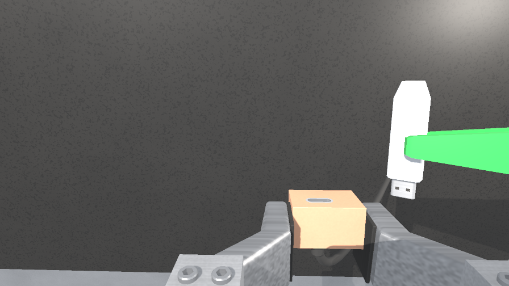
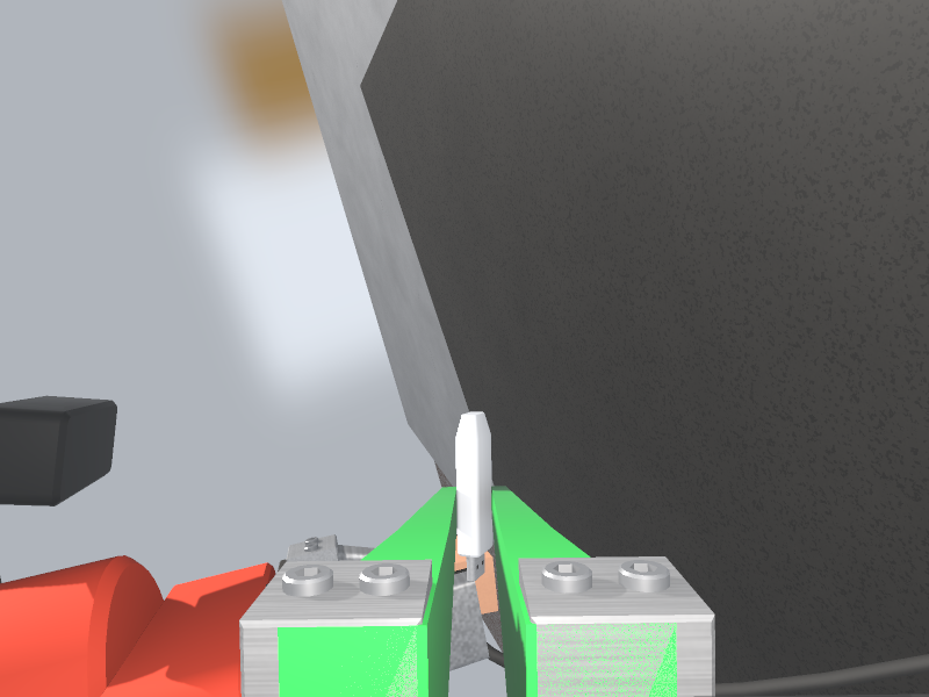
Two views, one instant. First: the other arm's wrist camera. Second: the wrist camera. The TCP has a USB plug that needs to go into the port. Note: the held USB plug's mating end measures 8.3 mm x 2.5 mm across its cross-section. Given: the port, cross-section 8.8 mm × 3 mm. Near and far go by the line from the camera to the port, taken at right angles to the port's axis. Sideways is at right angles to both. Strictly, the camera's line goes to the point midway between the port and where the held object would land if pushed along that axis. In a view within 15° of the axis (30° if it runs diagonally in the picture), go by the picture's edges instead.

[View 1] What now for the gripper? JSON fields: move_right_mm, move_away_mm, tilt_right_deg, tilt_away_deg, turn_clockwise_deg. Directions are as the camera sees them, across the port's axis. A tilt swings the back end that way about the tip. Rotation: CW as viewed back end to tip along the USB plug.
{"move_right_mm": -29.1, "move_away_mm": -12.8, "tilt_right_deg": 0, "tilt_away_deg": -5, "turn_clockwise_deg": -36}

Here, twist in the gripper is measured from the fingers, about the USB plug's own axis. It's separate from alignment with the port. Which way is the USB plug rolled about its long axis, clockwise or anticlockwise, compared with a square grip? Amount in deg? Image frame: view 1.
Clockwise, 23°
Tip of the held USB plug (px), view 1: [402, 196]
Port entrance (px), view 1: [319, 200]
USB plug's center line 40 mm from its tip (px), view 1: [412, 90]
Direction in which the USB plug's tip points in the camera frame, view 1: [-0.03, 0.99, 0.11]
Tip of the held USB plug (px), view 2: [475, 576]
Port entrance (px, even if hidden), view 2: [446, 547]
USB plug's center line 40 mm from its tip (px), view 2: [473, 425]
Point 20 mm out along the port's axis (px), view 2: [439, 483]
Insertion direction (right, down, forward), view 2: [0.11, 0.99, 0.01]
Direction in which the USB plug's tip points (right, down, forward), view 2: [0.02, 1.00, 0.03]
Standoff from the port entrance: 1 mm
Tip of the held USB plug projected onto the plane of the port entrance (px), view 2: [476, 579]
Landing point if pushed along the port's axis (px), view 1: [402, 198]
